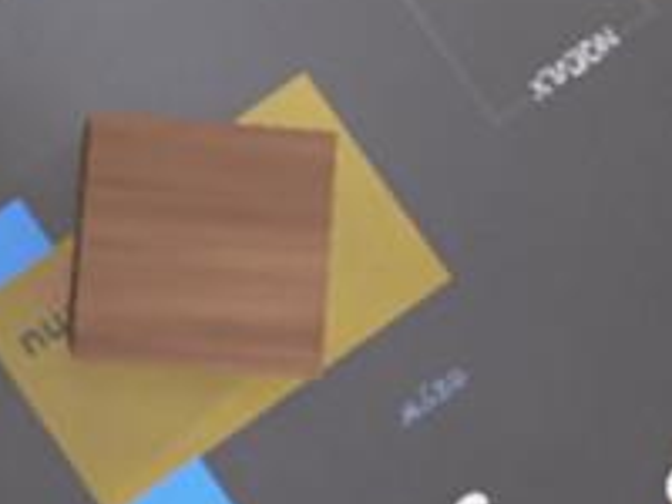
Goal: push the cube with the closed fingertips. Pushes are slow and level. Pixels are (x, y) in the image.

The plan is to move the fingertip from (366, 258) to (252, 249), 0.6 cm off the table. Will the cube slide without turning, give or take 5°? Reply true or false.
true
